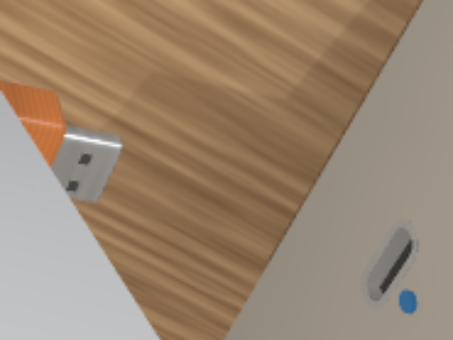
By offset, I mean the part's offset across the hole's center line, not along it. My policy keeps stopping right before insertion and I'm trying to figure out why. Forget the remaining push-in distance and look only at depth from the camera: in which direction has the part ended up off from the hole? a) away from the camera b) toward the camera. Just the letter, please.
a

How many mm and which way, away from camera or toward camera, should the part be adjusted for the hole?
8.6 mm toward the camera.

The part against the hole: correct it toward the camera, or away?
toward the camera

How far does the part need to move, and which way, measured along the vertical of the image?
3.9 mm toward the bottom

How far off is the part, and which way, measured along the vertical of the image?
3.9 mm toward the top

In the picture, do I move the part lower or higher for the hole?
Move it lower in the picture.
